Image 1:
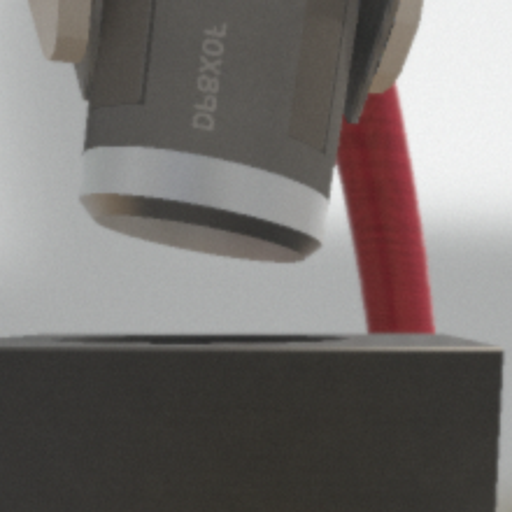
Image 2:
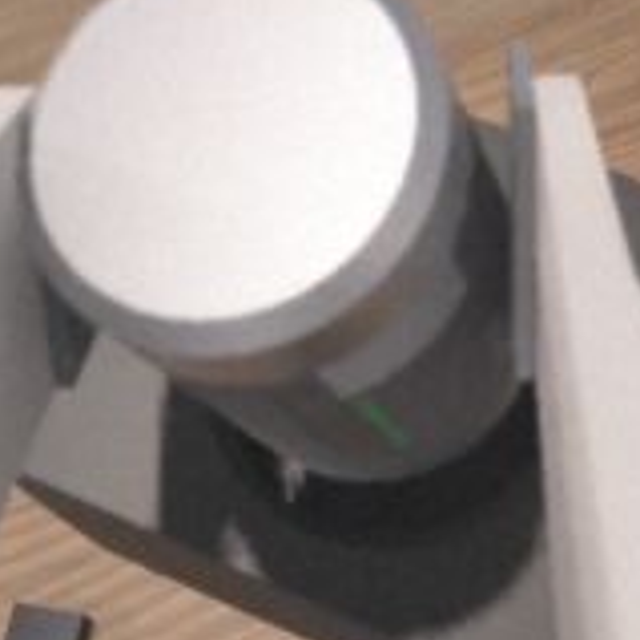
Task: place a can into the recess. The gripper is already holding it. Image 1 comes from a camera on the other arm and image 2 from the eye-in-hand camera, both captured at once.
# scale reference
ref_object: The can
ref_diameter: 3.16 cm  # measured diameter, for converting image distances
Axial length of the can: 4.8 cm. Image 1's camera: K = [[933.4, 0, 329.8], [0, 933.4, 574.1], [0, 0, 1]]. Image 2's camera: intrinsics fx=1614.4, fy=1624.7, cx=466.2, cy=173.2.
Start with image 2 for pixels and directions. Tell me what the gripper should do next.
Swing the can's rear end 10° right, pivoting on its leading end. Then slide it straight in.
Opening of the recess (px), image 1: (203, 338)
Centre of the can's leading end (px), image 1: (200, 240)
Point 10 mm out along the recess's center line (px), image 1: (200, 260)
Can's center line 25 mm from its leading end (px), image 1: (227, 34)
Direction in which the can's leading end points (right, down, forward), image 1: [-0.16, 0.97, 0.20]
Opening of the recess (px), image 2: (391, 353)
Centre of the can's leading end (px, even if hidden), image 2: (382, 319)
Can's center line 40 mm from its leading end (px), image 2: (255, 168)
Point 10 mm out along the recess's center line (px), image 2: (386, 325)
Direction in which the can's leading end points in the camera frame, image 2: [0.19, 0.36, 0.91]
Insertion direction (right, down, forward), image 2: [0.01, 0.37, 0.93]
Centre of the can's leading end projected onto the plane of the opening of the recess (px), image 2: (389, 354)
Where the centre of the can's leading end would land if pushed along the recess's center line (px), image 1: (204, 338)

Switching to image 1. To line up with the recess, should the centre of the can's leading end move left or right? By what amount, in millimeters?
Left, 0.2 mm
